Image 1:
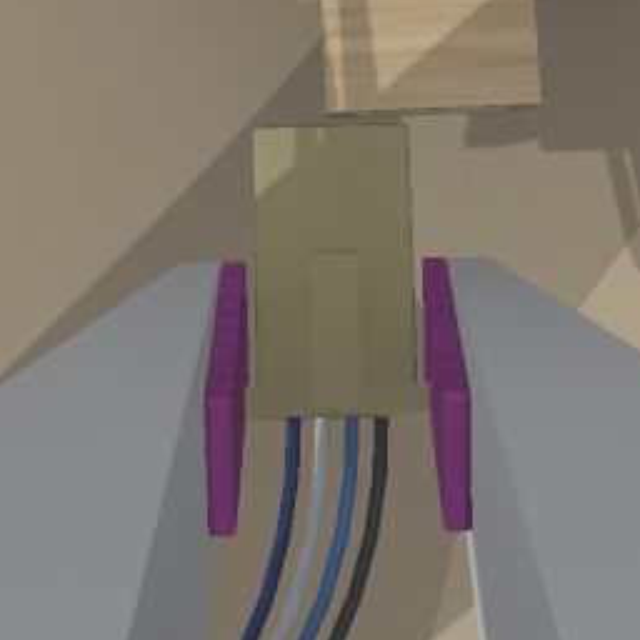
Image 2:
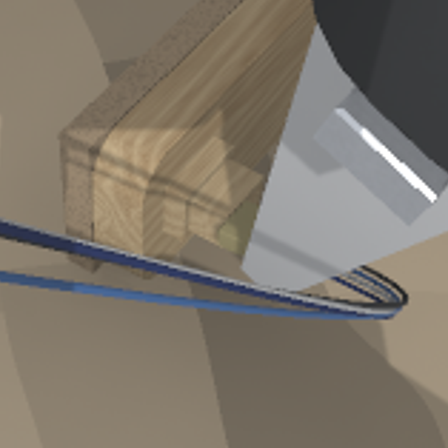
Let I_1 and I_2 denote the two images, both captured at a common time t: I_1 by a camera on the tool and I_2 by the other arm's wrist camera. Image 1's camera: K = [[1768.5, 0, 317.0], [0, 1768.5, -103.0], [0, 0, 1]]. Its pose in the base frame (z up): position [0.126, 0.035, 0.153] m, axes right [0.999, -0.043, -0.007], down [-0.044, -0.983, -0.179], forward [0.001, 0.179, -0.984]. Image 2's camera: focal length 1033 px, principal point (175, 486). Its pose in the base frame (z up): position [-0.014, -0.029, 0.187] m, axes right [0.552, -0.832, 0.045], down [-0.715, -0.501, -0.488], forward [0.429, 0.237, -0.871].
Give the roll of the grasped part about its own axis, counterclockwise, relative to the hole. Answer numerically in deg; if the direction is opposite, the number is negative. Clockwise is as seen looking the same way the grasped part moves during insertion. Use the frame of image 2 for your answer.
0
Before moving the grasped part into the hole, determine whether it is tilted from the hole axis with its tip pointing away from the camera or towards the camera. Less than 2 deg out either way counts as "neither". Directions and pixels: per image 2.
Away
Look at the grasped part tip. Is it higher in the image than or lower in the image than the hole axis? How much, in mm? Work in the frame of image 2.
3 mm lower
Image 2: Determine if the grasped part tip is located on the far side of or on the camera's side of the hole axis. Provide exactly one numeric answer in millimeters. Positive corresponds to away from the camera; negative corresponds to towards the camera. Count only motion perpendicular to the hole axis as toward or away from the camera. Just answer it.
-8
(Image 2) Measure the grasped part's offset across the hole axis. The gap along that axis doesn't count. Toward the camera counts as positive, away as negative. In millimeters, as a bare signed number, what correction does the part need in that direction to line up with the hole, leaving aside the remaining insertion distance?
-8
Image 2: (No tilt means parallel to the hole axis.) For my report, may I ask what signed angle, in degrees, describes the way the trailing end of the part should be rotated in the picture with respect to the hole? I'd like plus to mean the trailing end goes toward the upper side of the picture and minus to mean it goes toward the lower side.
-4°
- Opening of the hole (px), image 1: (430, 111)
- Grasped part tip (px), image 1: (331, 129)
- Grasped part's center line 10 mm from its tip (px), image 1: (334, 269)
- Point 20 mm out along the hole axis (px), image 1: (445, 389)
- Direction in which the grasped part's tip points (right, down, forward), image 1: [-0.02, -0.95, 0.32]
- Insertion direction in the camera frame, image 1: [-0.04, -0.98, 0.18]
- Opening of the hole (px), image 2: (243, 212)
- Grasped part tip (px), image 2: (231, 222)
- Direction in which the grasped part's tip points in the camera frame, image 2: [-0.82, -0.44, 0.37]
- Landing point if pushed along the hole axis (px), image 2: (226, 220)
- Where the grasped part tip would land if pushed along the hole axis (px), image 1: (330, 112)
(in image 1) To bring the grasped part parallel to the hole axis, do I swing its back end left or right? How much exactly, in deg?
1 deg right
